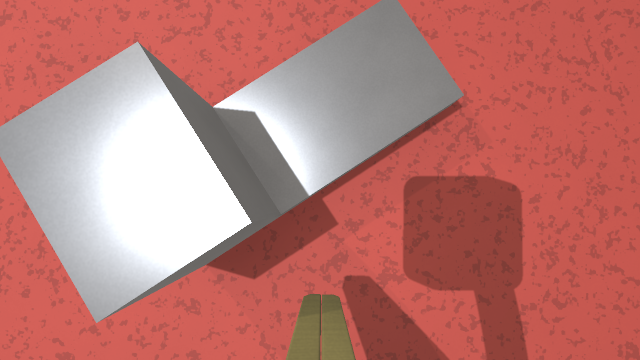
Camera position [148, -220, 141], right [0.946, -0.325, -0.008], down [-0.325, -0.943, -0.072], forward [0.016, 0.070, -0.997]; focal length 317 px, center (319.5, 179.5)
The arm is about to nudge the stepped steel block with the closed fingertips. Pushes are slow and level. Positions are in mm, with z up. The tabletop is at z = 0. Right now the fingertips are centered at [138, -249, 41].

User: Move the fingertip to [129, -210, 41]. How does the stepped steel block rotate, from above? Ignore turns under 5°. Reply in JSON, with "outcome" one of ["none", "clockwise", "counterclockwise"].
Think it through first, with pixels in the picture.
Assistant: The push goes from [321, 300] to [253, 191].
In the picture, it goes mostly up.
The center of mass is at [239, 156]. Projected to the push's height, it's at [226, 149].
The push's line passes through the center of mass.
Pushing up, through the center of mass, slides it with almost no turn.
Answer: {"outcome": "none"}
